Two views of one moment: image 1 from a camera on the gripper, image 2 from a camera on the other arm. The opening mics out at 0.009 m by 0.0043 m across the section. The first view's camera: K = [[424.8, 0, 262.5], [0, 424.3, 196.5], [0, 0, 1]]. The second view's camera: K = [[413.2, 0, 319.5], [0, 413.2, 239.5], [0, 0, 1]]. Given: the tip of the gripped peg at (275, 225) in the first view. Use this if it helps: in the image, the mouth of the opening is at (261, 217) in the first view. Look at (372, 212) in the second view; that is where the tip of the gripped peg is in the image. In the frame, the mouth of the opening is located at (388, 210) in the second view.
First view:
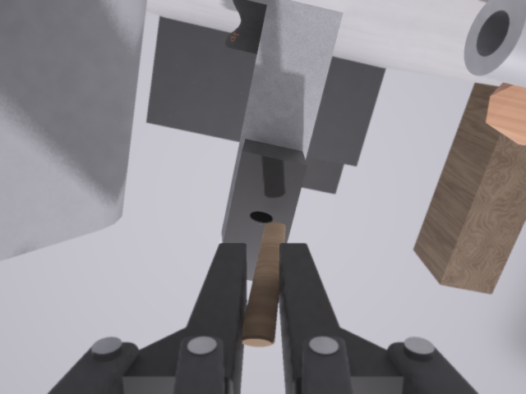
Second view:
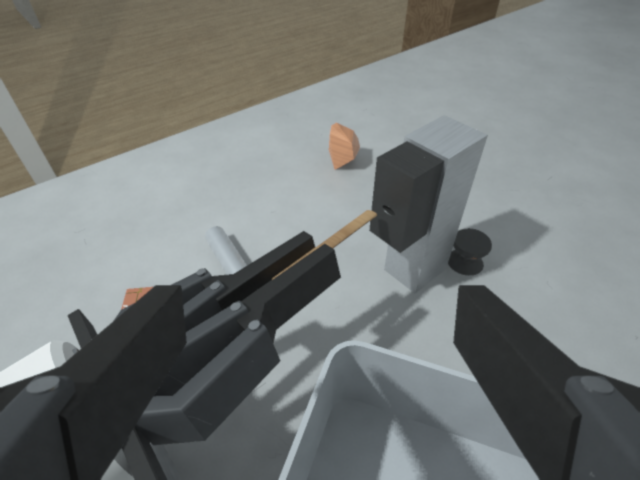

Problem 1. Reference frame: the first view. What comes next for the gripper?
Tilt the gripped peg's rear end 4° right, pivoting on its tip. Twist it 12° clockwise, as seen from its rear end. Shift the gripped peg 5.4 mm left. Then push it straight in.
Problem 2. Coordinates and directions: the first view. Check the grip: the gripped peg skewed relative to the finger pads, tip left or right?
right
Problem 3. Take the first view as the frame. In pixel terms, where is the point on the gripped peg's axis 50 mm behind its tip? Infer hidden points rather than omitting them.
(264, 294)
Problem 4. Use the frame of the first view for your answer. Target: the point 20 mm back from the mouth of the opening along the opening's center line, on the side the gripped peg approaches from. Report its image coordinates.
(260, 238)
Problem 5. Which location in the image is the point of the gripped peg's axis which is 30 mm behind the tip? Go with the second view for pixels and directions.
(335, 240)
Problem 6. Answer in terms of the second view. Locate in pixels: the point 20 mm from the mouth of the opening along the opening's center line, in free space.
(362, 226)
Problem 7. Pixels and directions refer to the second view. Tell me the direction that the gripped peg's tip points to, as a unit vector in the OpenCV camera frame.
[0.71, -0.51, 0.49]
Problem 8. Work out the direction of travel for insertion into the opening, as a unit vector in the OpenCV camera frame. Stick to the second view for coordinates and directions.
[0.76, -0.47, 0.46]
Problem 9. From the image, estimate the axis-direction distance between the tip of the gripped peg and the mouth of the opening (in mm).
7.3 mm
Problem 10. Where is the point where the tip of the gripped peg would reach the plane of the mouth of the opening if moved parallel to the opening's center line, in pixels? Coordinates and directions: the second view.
(381, 206)
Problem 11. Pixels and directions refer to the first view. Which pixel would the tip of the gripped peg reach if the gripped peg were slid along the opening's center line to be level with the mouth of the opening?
(275, 218)
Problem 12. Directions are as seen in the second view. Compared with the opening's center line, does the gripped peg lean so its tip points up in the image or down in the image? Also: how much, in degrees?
up, 4°
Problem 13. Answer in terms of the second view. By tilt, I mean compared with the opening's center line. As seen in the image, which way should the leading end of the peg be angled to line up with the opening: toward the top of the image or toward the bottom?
bottom
